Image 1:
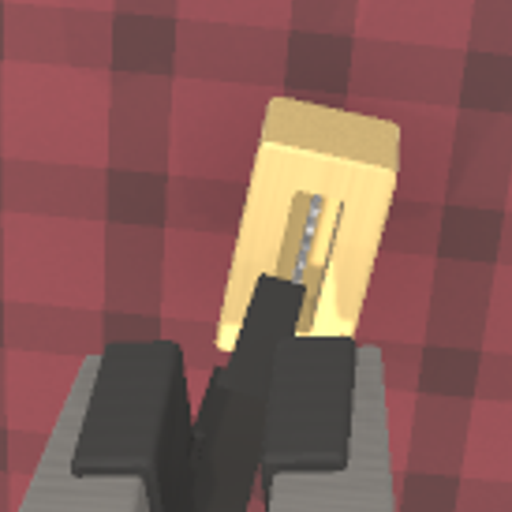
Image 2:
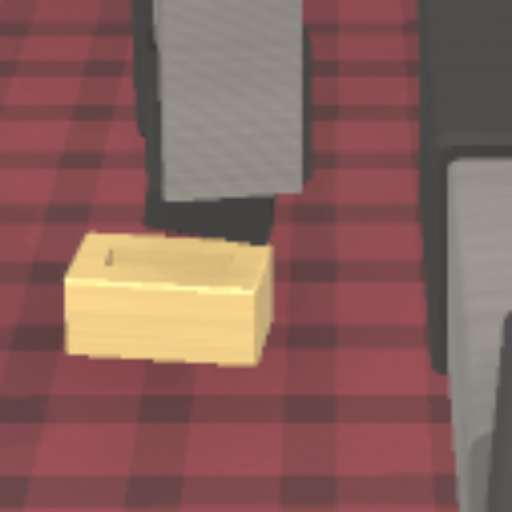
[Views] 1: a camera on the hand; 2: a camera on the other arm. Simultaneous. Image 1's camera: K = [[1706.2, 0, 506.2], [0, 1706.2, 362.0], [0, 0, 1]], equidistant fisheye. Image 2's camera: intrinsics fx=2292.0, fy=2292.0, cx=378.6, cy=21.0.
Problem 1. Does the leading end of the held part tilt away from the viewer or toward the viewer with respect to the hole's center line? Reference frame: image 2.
away
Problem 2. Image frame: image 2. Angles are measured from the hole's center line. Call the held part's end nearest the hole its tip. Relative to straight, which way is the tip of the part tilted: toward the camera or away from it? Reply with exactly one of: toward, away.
away
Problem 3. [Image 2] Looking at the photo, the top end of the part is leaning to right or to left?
right
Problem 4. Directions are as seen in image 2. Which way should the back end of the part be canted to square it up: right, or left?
It should be canted left.
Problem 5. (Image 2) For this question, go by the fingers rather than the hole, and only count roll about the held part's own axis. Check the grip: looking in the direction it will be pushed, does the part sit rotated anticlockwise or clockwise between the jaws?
It sits rotated clockwise between the jaws.
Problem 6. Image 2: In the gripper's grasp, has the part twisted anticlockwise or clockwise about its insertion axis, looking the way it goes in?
Clockwise
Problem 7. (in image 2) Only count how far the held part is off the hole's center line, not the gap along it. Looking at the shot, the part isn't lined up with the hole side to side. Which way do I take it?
Left
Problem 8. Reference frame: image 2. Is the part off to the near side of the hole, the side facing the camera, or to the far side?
near
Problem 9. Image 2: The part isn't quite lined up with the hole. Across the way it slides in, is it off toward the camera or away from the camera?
toward
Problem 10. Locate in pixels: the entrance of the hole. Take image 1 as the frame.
[302, 264]
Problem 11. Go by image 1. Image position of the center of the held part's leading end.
[268, 338]
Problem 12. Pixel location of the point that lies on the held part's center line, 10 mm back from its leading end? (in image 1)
[246, 408]
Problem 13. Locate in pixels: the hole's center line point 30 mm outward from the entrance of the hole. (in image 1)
[275, 458]
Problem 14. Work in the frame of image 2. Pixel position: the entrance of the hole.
[168, 260]
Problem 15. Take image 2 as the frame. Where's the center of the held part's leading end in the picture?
[208, 228]
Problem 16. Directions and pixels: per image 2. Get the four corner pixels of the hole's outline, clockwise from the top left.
[111, 247], [234, 254], [227, 273], [102, 266]
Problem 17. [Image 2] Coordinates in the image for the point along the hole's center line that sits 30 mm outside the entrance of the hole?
[161, 31]
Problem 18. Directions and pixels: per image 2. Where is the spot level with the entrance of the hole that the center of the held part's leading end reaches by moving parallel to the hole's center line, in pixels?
[209, 269]
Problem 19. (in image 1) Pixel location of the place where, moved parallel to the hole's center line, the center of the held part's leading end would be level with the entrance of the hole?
[274, 306]
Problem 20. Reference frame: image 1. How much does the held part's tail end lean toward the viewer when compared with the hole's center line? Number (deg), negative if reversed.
-6
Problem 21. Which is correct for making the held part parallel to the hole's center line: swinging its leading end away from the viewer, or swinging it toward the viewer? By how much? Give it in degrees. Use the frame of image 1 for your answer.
6 deg away
